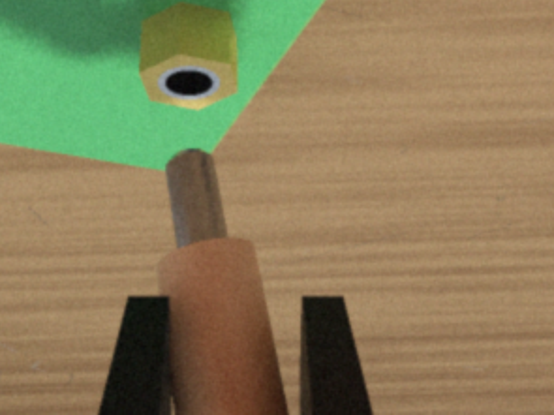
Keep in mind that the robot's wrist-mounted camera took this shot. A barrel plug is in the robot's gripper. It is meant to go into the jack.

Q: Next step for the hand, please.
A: Swing the barrel plug's rear end 11° to the left and 4° nearer to the camera, pivoting on its tip. Shift the barrel plug 5 mm further from the camera. Then push it straight in.
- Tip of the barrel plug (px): [188, 156]
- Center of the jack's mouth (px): [189, 82]
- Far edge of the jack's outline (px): [188, 95]
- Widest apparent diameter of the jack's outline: 48 px
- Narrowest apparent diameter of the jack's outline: 26 px
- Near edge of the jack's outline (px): [189, 69]
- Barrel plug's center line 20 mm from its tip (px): [221, 355]
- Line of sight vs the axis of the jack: 59°
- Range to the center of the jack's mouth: 13.2 cm
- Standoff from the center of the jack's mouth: 12 mm
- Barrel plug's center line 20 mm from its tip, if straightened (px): [183, 354]
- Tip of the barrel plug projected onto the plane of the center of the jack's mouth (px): [190, 62]
